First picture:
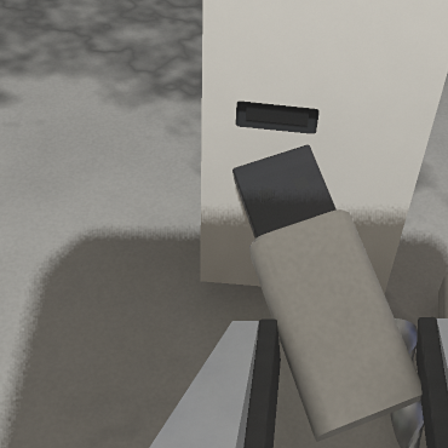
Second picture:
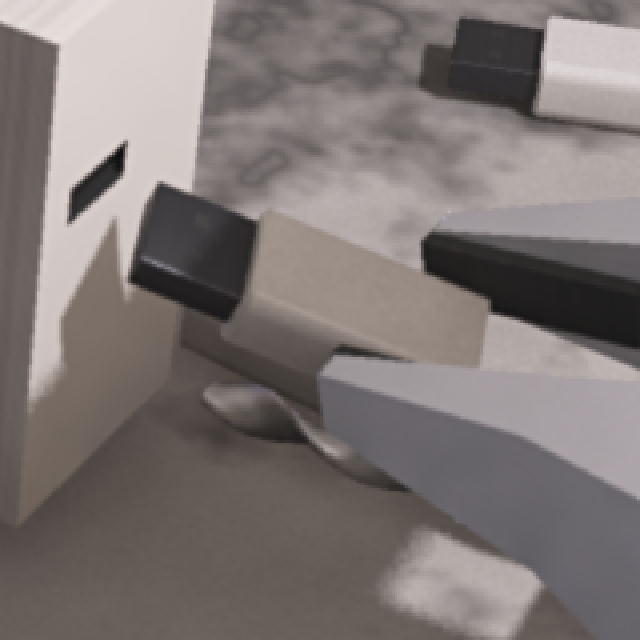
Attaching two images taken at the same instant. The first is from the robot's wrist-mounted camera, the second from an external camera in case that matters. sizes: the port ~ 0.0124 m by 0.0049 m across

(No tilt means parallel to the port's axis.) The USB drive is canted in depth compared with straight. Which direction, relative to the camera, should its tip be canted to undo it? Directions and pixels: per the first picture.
Away from the camera
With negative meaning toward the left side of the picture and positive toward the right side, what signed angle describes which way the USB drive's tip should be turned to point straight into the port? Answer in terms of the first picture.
+24°
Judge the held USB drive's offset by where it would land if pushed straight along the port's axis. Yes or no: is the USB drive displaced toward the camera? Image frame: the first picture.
No
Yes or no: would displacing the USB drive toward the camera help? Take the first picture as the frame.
Yes
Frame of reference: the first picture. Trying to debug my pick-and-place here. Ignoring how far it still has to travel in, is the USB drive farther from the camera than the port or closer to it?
Farther
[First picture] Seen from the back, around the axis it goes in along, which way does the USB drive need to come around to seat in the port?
Clockwise
